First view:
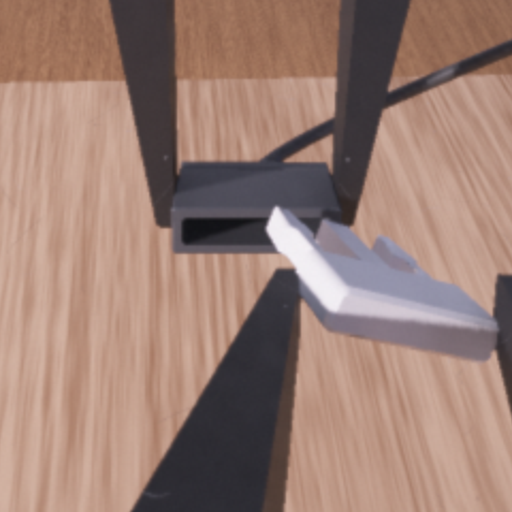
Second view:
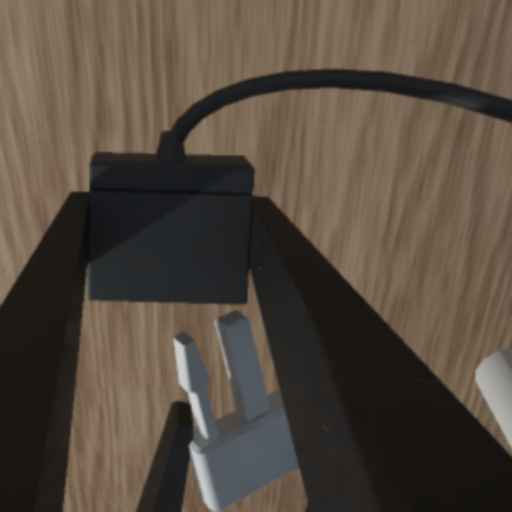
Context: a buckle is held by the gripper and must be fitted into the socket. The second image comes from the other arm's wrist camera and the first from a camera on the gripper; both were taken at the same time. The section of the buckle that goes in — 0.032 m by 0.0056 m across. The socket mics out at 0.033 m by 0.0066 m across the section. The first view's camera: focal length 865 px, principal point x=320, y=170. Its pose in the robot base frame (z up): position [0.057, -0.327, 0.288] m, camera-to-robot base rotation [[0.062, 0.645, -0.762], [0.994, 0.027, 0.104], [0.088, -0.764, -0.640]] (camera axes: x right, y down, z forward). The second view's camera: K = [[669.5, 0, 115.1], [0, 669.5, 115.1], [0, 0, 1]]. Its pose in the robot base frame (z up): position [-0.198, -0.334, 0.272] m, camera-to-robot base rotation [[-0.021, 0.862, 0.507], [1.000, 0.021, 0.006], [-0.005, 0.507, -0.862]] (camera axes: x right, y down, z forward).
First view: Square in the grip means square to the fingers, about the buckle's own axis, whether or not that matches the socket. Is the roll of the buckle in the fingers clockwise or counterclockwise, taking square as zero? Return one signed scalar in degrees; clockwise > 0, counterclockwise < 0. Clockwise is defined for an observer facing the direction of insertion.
23
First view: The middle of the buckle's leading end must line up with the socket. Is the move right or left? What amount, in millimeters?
16 mm left
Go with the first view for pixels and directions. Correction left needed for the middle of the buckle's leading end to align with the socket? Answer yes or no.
Yes
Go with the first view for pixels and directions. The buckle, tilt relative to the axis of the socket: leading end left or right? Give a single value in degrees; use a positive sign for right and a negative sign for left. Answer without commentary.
-16
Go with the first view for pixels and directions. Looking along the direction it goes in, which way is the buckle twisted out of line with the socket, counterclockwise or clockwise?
It's twisted 21° clockwise out of line.
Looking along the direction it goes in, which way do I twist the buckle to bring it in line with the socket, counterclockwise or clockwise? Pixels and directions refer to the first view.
Twist it 21° counterclockwise.
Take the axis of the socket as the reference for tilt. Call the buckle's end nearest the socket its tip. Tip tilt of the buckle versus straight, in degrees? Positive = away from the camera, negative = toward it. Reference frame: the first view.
-3°
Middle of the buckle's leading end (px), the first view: x=329, y=234
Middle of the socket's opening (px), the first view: x=257, y=231
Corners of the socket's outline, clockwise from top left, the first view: x=181, y=217, x=332, y=217, x=331, y=245, x=181, y=245
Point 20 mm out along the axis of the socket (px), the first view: x=259, y=271
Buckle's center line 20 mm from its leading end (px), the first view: x=367, y=274
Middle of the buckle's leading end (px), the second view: x=230, y=317
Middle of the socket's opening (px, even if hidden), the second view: x=165, y=293
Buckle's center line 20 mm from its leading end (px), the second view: x=249, y=392
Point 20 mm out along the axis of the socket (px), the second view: x=163, y=370
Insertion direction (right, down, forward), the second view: [0.02, -0.99, -0.17]
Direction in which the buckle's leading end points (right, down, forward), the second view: [-0.25, -0.95, -0.16]
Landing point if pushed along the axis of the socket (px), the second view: x=231, y=298
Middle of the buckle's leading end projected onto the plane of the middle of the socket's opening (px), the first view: x=327, y=225
